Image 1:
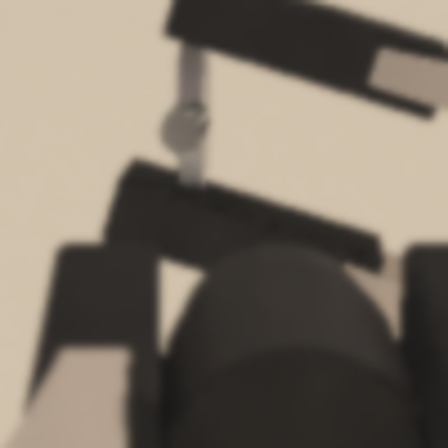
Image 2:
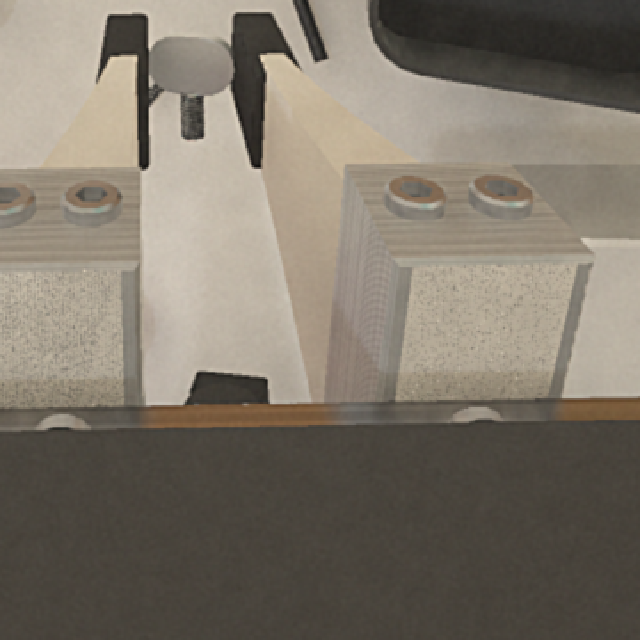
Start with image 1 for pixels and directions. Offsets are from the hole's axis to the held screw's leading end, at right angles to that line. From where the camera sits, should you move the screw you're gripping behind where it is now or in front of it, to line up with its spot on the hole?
Behind
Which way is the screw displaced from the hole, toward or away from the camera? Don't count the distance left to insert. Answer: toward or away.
toward
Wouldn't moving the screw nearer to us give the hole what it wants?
No
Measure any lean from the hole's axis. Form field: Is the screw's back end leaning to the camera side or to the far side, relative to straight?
The back end leans 6° to the far side.
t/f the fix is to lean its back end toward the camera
true
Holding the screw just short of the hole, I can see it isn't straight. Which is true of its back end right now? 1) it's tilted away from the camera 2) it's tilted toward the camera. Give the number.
1
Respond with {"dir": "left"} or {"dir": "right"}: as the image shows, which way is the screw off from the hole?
{"dir": "left"}
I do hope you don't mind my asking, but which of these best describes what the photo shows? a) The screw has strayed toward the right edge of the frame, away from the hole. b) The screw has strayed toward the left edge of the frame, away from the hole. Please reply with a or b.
b
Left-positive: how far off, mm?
8.9 mm
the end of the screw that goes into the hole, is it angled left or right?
left
